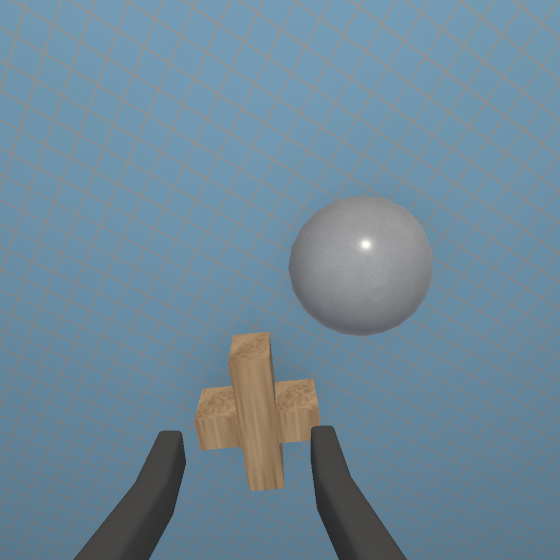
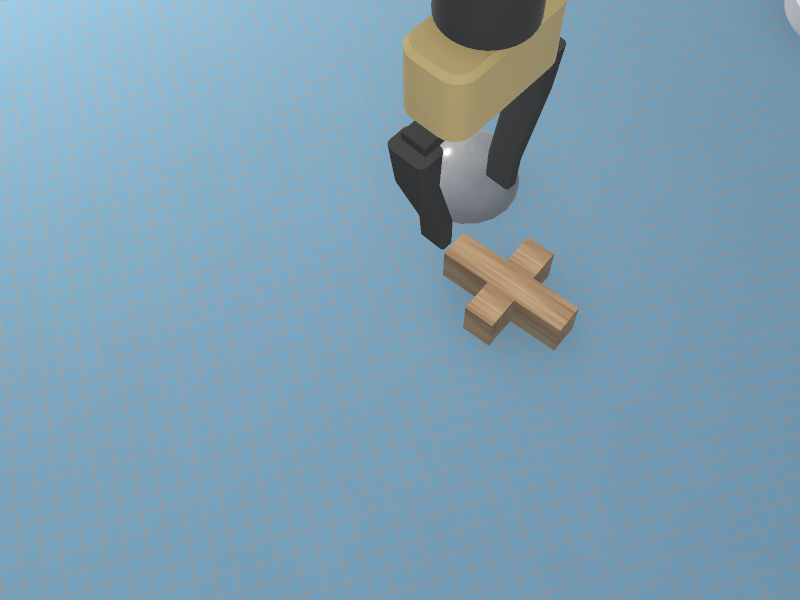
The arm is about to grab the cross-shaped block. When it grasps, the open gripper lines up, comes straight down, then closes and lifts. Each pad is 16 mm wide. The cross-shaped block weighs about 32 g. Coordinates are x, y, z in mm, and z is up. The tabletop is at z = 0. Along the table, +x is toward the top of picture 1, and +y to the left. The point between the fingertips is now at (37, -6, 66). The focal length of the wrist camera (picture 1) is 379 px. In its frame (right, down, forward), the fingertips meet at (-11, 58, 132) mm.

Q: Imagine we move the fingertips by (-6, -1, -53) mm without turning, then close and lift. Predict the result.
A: It's held firmly, and lifts cleanly.

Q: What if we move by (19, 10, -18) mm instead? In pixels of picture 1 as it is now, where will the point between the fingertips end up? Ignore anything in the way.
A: (222, 370)

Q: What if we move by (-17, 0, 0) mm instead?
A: (249, 481)

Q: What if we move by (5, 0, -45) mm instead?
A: (252, 360)

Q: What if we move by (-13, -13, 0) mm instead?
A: (285, 472)

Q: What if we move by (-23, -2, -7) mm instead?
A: (255, 478)

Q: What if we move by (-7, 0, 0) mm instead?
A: (248, 462)

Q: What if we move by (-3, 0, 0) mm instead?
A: (247, 453)

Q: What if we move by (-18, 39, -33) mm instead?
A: (165, 421)
